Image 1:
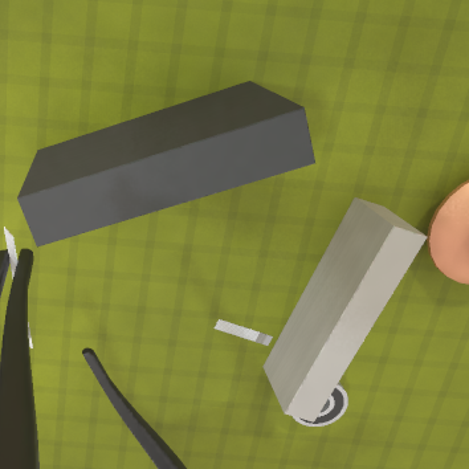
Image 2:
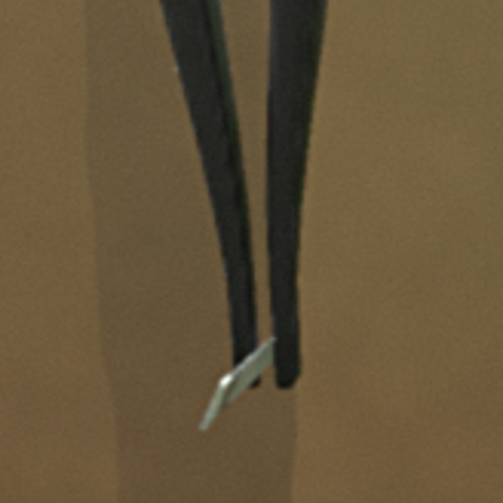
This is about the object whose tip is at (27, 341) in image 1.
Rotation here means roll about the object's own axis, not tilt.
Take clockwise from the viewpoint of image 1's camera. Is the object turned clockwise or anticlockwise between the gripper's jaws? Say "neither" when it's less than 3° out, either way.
anticlockwise
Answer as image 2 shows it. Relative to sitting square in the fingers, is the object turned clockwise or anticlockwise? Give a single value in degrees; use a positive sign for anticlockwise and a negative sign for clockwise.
-27.8
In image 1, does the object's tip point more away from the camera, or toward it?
away
